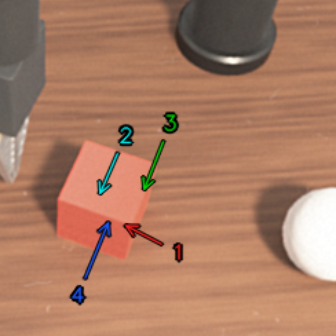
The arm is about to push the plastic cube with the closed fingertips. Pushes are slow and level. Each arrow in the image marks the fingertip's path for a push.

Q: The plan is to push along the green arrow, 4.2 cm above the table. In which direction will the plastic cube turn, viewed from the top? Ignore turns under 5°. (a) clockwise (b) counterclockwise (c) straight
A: a

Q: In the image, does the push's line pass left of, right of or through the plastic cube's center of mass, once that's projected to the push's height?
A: Right of it

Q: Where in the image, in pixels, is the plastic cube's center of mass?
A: (105, 201)
